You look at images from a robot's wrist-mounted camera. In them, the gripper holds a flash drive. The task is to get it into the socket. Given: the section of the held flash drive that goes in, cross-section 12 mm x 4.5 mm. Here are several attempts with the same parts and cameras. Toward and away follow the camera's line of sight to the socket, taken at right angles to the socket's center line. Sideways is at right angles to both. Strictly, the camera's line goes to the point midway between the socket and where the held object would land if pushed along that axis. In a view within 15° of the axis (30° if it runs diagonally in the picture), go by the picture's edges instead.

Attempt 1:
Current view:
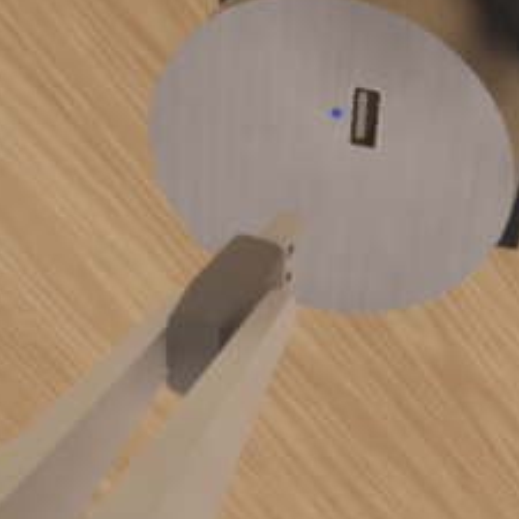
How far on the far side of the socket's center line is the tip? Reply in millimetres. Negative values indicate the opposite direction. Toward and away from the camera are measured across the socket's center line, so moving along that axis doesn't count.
+5.6

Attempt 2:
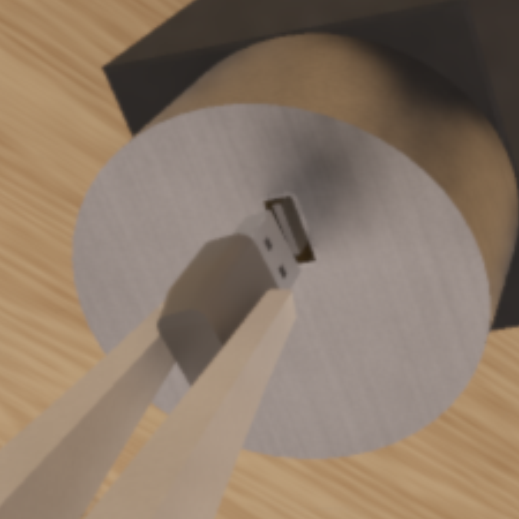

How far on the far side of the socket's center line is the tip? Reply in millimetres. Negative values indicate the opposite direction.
+1.7

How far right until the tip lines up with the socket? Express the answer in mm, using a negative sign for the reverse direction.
+0.9
